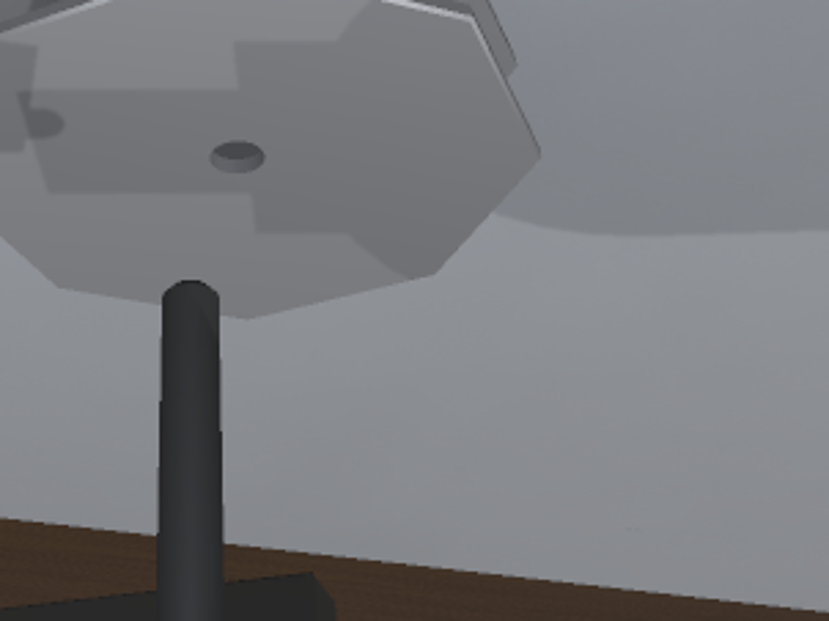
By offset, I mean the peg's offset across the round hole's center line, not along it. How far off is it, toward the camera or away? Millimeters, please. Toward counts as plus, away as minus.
+8.4 mm
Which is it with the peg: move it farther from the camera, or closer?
Move it farther from the camera, 8.4 mm.
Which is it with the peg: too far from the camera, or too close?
Too close to the camera, 8.4 mm.
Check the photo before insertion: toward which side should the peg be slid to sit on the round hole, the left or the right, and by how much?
The right, 4.9 mm
